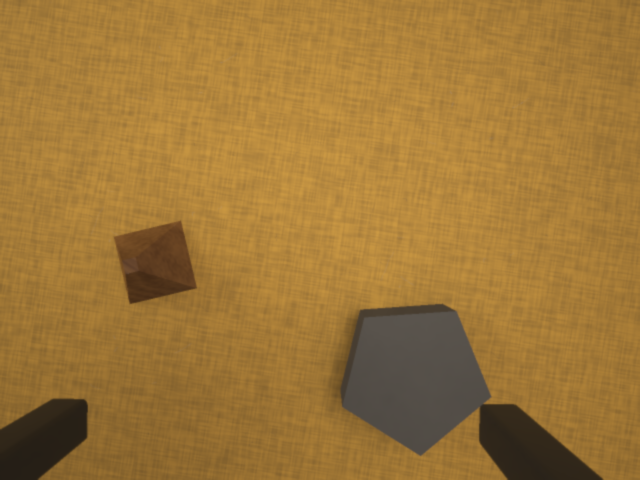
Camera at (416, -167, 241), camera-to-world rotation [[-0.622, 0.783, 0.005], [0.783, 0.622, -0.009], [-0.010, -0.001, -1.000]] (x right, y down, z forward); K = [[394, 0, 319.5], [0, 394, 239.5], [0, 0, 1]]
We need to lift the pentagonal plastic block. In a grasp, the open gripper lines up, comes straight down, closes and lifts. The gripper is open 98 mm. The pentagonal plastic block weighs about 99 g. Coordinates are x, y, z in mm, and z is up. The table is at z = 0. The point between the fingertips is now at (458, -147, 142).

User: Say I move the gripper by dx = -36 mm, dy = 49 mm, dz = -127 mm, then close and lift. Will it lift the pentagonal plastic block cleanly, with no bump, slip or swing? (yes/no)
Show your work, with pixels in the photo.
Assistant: Open fingertips: (325, 322) and (497, 324)
Their height above the table: 15 mm
Way in: clear.
The fingers overlap it by 10 mm from their tips.
Width at the pads: 57 mm
Once gripped, the pads press on it about 20° from head-on.
Weight: about 99 g
Center of mass: (409, 370), 27 mm horizontally from the middle of where it's gripped
The pads can hold that.
Answer: yes

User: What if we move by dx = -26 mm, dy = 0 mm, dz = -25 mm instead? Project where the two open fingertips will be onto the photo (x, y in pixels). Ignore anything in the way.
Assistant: (187, 318) and (500, 321)
